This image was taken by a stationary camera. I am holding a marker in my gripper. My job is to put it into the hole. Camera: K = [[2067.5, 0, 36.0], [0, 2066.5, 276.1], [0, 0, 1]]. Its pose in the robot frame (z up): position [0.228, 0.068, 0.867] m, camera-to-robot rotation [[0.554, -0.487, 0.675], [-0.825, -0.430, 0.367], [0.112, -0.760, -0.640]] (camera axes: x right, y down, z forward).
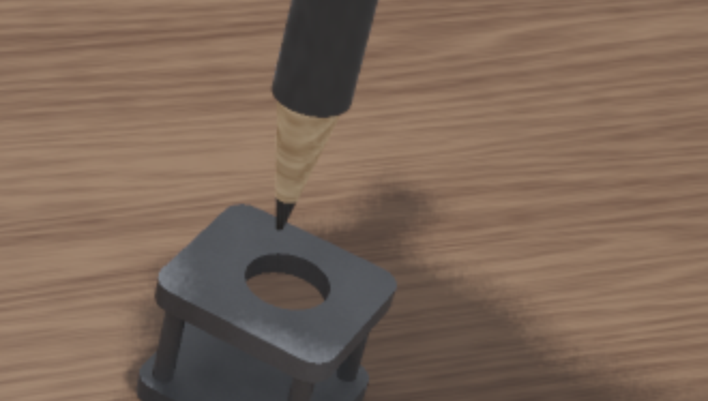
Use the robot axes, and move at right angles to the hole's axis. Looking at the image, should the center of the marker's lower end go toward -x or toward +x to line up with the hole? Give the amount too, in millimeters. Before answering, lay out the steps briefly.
Move to the right ≈ 4.6 mm, along [0.34, -0.94, 0.00]
Move further from the camera ≈ -2.7 mm, along [0.94, 0.34, 0.00]
x: 4.6 × 0.34 + -2.7 × 0.94 = -1.0 mm
Final answer: 1.0 mm -x

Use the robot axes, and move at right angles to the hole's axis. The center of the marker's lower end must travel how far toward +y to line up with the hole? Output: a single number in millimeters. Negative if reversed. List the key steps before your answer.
Move to the right ≈ 4.6 mm, along [0.34, -0.94, 0.00]
Move further from the camera ≈ -2.7 mm, along [0.94, 0.34, 0.00]
y: 4.6 × -0.94 + -2.7 × 0.34 = -5.2 mm
Final answer: -5.2

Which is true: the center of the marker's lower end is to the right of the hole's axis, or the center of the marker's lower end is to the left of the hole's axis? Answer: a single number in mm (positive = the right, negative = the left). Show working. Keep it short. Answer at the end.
Leading end at (279, 228), hole at (287, 281)
Gap along the axis ≈ 11.9 mm
Pushed straight in, it lands at (269, 269)
Its miss has a component of 20.6 px to the left
Scale that way ≈ 4.48 px/mm
Offset = 20.6 / 4.48 = 4.6 mm
Final answer: -4.6

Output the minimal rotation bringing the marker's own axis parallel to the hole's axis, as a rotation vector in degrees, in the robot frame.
[1, -3, 0]

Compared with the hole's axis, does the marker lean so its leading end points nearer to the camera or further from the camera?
Nearer

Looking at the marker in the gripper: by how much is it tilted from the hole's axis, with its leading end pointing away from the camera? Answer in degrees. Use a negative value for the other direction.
-3

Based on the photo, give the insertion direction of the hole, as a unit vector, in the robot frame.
[0.00, 0.00, -1.00]

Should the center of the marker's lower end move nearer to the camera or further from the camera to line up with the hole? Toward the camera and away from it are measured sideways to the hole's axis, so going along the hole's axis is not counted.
Nearer

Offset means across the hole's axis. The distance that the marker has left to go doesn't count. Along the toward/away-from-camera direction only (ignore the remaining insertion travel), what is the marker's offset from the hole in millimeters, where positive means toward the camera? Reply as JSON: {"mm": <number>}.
{"mm": -2.7}
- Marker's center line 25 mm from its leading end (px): (301, 134)
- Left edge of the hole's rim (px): (245, 271)
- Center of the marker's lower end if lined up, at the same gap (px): (297, 240)
